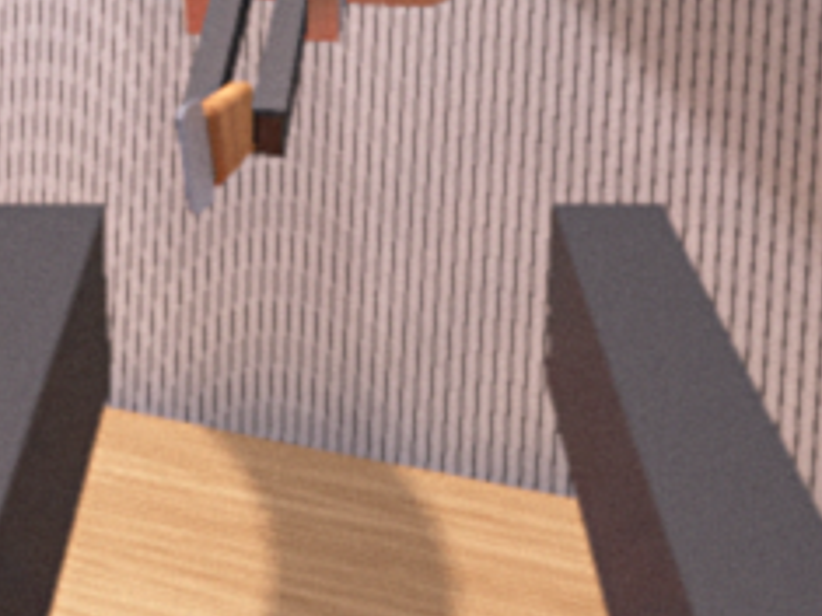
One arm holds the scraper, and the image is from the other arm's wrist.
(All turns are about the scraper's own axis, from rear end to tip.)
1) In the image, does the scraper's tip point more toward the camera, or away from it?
toward
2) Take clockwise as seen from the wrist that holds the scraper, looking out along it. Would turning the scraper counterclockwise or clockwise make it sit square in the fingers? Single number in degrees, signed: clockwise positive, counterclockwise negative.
-11
